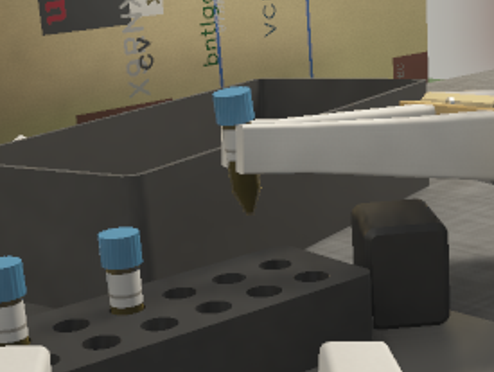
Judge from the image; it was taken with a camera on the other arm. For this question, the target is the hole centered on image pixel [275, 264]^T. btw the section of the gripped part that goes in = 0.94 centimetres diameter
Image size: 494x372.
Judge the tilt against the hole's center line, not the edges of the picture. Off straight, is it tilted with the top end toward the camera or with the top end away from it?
Top toward

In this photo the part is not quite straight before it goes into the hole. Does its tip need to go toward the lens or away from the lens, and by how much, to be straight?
Toward the lens, 6°

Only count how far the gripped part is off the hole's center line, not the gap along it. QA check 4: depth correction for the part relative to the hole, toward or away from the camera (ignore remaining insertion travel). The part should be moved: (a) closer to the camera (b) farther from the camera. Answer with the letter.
a

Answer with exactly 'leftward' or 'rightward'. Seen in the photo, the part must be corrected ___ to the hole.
rightward

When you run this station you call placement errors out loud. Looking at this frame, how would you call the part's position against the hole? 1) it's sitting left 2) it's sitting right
1

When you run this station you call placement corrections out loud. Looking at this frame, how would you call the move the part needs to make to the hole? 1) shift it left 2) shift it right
2

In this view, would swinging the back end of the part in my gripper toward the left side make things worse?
Yes
